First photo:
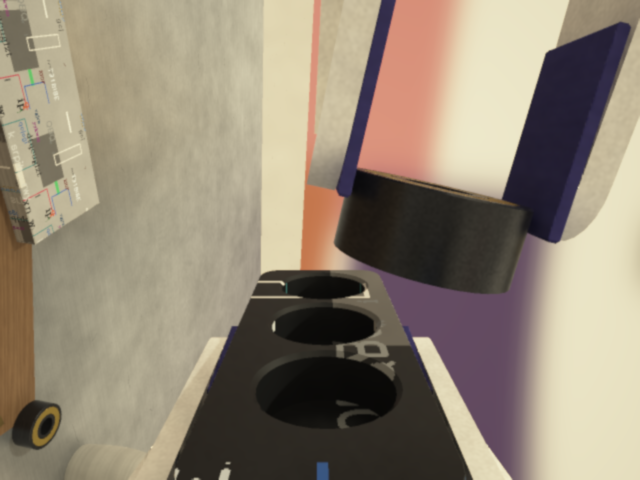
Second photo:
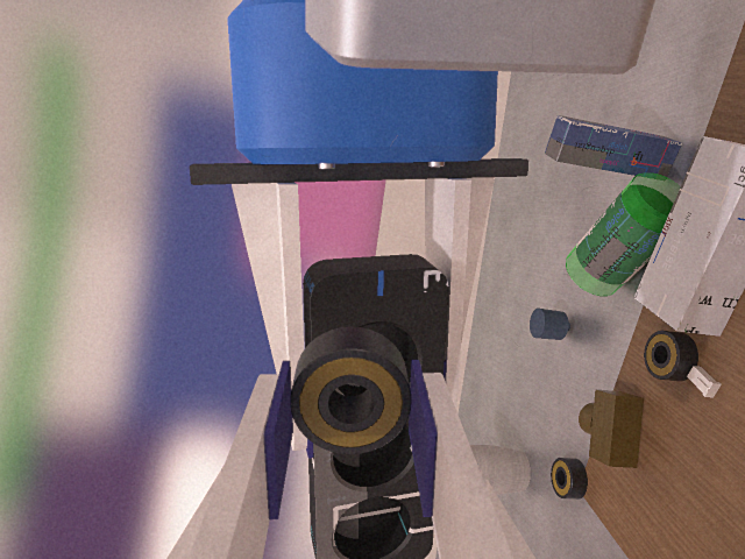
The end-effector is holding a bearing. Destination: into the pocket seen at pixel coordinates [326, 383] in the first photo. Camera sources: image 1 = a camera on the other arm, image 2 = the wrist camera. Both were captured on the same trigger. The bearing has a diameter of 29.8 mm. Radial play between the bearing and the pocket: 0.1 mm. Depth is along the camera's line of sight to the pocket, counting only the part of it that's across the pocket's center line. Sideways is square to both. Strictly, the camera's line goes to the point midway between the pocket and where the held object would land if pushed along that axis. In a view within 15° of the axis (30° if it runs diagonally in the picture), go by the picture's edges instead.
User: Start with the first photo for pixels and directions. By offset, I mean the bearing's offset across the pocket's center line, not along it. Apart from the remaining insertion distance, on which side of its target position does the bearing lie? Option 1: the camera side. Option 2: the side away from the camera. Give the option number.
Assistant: 1

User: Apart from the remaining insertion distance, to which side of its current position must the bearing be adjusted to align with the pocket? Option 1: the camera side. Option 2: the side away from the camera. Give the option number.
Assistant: 2

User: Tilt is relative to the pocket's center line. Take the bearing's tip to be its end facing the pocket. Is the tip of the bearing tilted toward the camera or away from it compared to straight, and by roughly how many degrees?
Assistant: Toward the camera, 2°
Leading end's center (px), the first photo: (418, 261)
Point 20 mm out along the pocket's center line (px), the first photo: (326, 294)
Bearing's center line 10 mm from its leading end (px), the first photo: (434, 204)
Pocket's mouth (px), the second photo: (376, 366)
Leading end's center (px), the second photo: (351, 377)
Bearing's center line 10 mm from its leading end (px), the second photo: (351, 397)
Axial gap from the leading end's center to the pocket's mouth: 30.7 mm
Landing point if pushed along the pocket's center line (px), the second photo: (330, 331)
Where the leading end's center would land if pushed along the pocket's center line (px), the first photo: (411, 422)
